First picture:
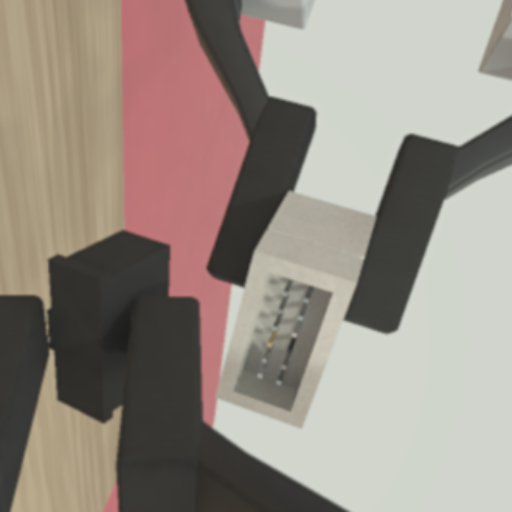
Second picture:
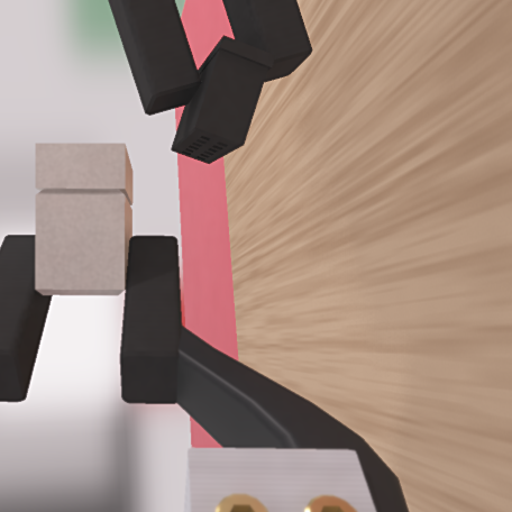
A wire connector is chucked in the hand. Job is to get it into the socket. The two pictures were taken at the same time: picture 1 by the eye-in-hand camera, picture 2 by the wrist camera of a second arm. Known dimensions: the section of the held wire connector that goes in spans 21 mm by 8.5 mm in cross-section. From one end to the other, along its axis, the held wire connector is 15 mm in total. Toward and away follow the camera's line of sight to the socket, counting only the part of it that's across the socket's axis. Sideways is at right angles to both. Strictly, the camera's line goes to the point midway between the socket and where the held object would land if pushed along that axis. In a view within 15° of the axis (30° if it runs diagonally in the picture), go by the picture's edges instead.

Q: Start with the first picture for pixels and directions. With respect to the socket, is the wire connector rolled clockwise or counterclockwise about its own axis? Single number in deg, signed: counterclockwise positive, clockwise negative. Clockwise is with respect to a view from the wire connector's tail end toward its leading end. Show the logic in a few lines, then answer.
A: Across its leading end, its midline runs from [146, 361] to [147, 236]
Matched to the socket, that would run from [137, 357] to [157, 240]
So it's rolled about 9° counterclockwise
Final answer: 9
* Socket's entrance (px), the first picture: [279, 345]
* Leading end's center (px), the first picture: [146, 302]
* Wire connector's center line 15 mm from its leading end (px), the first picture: [77, 344]
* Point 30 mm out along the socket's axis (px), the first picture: [222, 484]
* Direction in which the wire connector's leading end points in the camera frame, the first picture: [0.62, -0.41, 0.67]
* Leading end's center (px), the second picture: [203, 149]
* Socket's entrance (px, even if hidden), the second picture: [90, 158]
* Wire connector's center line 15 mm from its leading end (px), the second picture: [228, 68]
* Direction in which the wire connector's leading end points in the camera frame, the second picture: [-0.30, 0.95, 0.01]
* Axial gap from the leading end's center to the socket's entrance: 1.7 mm
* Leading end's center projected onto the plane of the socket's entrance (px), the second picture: [203, 158]
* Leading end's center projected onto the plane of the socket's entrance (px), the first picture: [150, 297]
